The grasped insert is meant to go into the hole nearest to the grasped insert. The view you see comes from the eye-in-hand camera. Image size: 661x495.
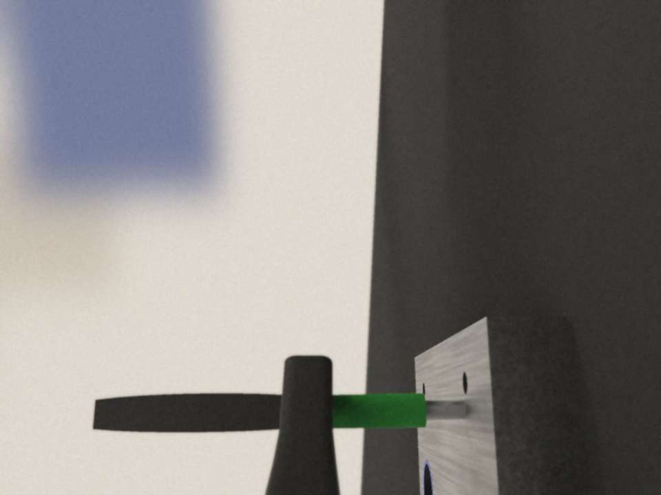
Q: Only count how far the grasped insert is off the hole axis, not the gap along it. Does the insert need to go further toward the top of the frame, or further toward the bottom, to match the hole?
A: Further toward the top
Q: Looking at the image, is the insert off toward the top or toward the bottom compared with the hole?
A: It's off toward the bottom of the image.
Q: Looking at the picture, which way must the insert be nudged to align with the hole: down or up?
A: Up
